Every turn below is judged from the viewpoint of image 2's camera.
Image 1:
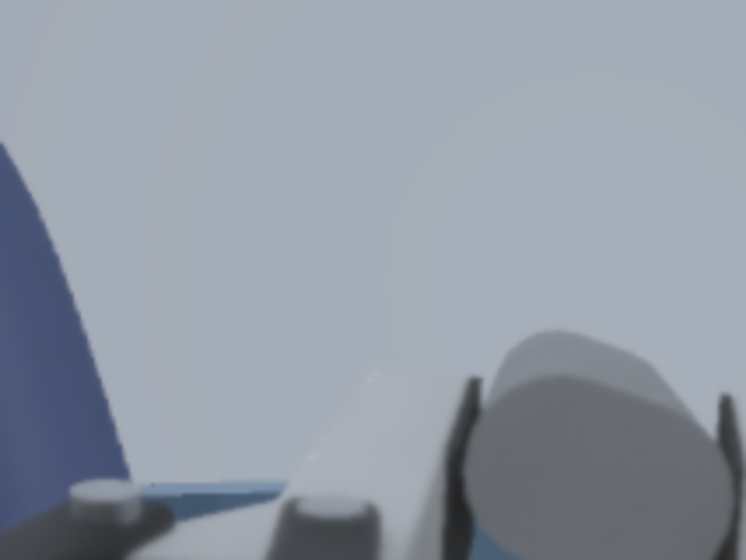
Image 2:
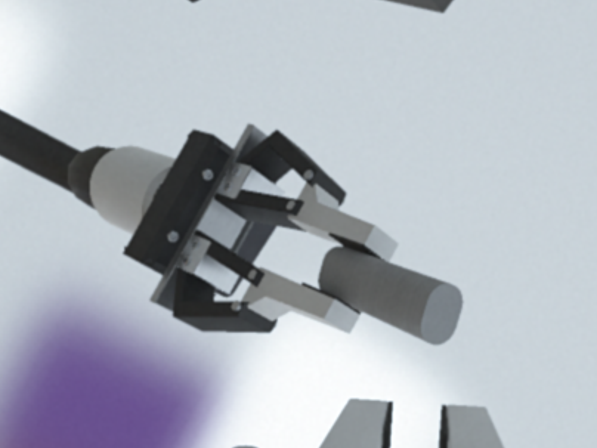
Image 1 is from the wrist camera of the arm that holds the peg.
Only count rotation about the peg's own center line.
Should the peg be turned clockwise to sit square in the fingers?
yes
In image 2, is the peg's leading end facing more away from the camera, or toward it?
toward
